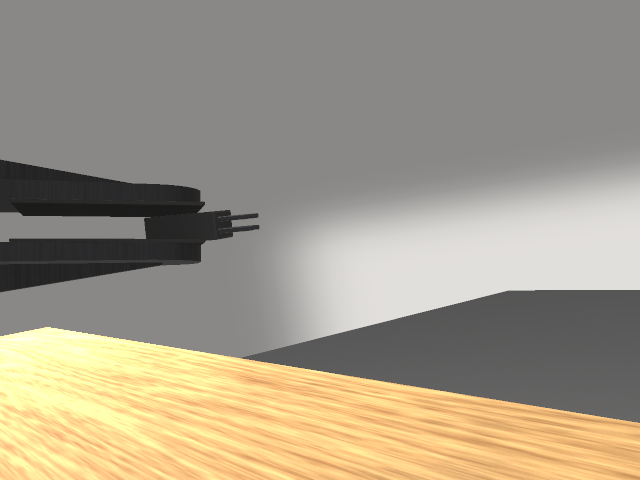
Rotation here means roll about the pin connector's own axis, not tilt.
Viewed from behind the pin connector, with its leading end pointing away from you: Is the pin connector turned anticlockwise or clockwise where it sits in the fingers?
clockwise
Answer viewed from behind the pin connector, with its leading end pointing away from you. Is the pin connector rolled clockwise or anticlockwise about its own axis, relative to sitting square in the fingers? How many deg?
8° clockwise
